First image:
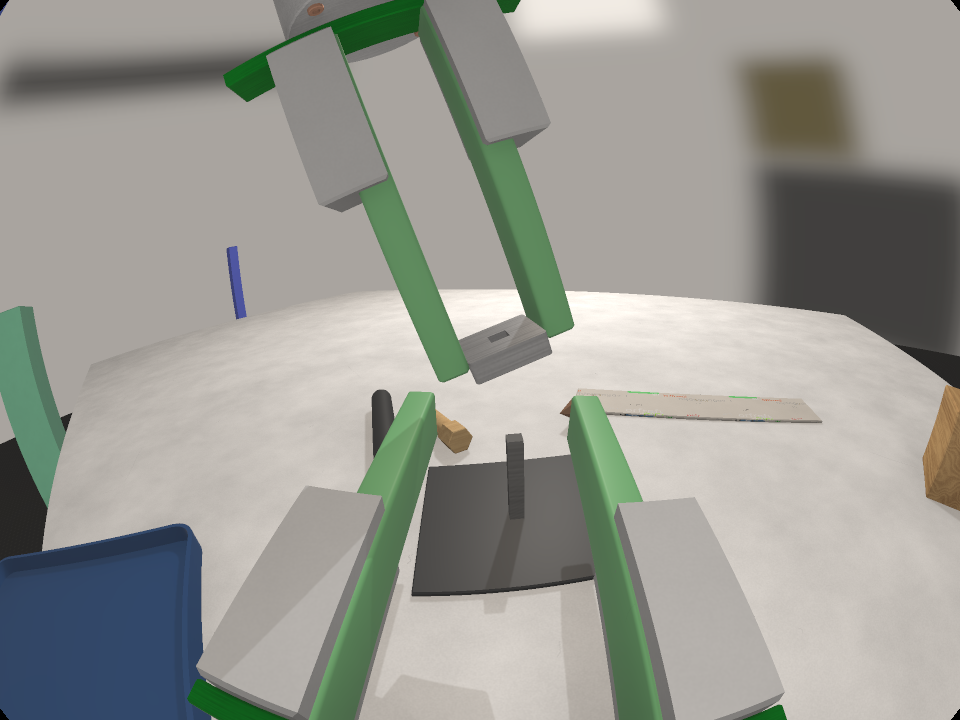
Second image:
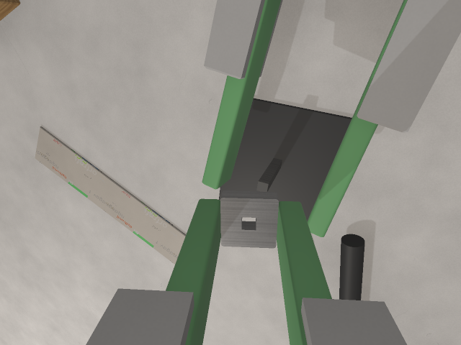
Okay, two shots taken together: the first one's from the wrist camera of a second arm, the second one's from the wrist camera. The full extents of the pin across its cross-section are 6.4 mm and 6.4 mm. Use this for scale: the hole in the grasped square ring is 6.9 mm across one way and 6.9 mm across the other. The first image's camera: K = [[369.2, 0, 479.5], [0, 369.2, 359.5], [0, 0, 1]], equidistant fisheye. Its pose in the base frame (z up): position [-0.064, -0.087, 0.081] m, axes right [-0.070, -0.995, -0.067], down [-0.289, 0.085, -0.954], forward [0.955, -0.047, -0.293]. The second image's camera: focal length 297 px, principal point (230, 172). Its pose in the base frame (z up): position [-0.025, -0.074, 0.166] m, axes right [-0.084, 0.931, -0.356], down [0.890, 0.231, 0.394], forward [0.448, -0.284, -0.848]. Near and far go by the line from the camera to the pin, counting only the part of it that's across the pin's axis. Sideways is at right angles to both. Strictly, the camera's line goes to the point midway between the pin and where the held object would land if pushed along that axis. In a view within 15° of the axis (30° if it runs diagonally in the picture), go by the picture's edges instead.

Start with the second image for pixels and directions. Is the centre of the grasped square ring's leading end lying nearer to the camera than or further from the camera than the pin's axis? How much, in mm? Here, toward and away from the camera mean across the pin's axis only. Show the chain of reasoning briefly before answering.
The second image: leading end at (249, 215), pin at (262, 187)
The first image: leading end at (505, 356), pin at (514, 437)
Let g be the gap along the axis, d the offset away from the second image's camera, and s the offset to the right in the second image
s ≈ 1.6 mm
In the second image it looks 15.6 mm out along the axis: 0.51 g + 0.86 d - 0.01 s = 15.6
In the first image it looks 28.8 mm out along the axis: 0.87 g + 0.48 d + 0.1 s = 28.8
Solving: g = 34.0 mm, d = -2.0 mm
So: nearer, 2.0 mm

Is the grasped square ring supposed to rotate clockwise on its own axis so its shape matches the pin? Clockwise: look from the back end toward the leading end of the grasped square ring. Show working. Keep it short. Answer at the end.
Across its leading end, its midline runs from (222, 214) to (276, 216)
Matched to the pin, that would run from (222, 211) to (275, 219)
So it's rolled about 8° anticlockwise
So: yes

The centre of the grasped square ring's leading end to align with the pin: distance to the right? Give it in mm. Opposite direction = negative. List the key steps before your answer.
Leading end at (249, 215), pin at (262, 187)
Gap along the axis ≈ 33.9 mm
Pushed straight on, it lands at (266, 186)
Its miss has a component of 2.7 px to the right
Scale that way ≈ 1.67 px/mm
Offset = 2.7 / 1.67 = 1.6 mm
So: -1.6

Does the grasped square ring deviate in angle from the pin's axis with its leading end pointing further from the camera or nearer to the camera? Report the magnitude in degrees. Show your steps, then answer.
Leading end at (249, 215)
10 mm back along its center line: (248, 226)
If it were straight, that would be at (242, 226)
The difference has a component of 2.8 px nearer to the camera
At about 1.66 px/mm, that's 2.8 / 1.66 = 1.7 mm
Its back end leans asin(1.7 / 10) = 10° that way, so its leading end points further from the camera
So: further, 10°

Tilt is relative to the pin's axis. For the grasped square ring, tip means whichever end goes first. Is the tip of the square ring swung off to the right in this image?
No.

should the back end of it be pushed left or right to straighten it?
left
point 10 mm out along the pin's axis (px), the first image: (513, 414)
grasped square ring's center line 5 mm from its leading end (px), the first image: (501, 343)
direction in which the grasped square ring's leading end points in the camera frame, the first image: [0.34, 0.86, 0.37]
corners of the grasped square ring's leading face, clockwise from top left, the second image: (221, 190), (277, 191), (274, 239), (222, 237)
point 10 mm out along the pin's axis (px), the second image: (257, 194)
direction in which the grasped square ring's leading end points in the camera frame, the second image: [0.07, -0.37, 0.93]
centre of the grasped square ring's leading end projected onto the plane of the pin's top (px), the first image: (509, 439)

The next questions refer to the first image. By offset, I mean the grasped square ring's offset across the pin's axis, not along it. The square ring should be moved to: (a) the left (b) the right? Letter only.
b

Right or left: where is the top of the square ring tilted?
left

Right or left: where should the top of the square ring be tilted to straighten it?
right
